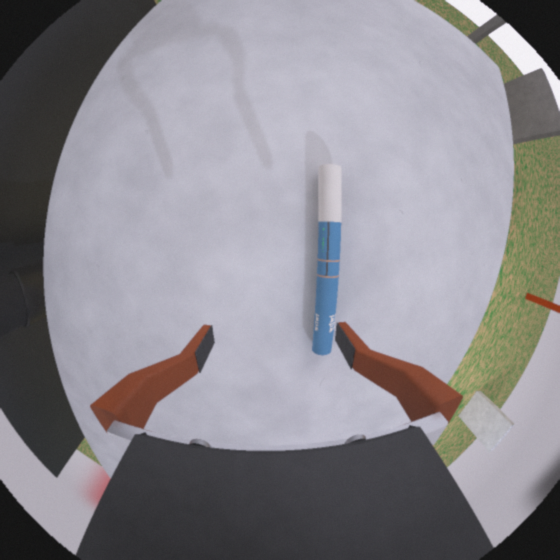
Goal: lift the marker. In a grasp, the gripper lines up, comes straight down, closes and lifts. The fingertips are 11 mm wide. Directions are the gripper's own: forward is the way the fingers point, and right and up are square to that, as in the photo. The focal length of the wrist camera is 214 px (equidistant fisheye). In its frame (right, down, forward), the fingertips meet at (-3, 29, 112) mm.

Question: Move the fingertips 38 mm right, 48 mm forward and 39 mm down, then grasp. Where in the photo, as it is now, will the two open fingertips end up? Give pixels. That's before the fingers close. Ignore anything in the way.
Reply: (280, 348) and (358, 343)

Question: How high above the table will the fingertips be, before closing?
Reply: 4 mm

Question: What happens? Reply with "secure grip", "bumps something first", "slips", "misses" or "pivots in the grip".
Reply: secure grip
